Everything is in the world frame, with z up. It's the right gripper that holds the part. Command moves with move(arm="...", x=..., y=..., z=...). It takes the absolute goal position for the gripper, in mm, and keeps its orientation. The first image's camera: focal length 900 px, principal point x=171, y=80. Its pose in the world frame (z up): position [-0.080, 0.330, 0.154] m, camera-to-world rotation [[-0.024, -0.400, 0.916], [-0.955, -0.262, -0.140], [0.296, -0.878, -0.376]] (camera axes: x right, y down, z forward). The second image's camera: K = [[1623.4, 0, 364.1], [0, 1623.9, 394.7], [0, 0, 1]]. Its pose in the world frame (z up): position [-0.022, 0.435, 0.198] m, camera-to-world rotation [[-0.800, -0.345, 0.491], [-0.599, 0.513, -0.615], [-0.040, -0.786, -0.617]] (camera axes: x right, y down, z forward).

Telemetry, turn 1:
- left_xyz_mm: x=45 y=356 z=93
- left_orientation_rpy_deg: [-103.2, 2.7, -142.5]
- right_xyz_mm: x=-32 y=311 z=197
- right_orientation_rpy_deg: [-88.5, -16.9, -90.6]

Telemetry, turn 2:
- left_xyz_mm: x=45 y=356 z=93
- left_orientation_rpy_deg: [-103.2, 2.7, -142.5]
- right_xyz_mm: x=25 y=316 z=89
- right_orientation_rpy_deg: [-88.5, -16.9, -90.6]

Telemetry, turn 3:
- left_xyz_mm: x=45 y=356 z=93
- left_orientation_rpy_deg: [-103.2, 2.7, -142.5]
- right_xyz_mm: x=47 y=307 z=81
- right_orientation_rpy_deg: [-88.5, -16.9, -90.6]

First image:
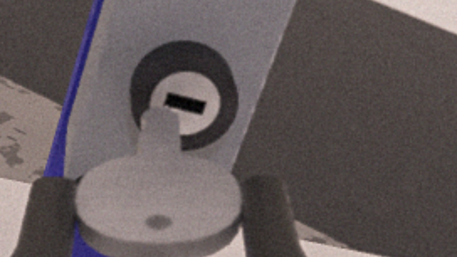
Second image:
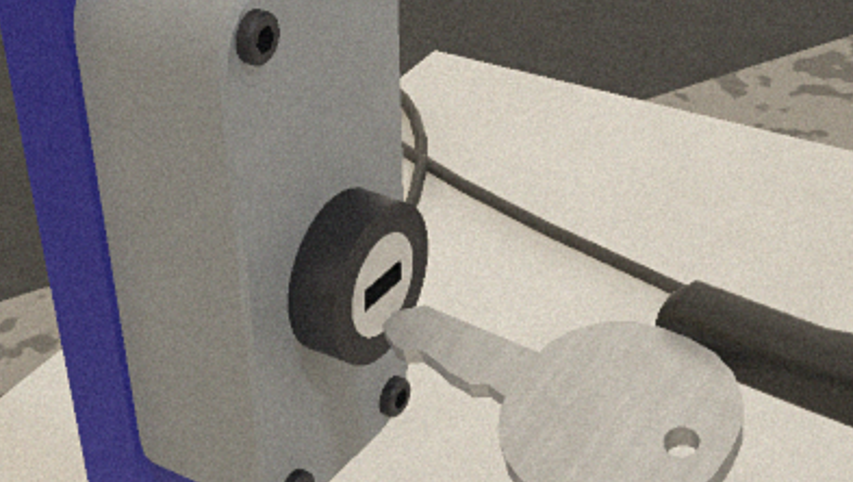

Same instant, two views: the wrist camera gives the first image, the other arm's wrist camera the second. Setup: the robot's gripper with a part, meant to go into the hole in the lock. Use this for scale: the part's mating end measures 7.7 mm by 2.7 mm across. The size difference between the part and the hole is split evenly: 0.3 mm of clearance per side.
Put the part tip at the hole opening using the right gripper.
move(arm="right", x=52, y=302, z=82)
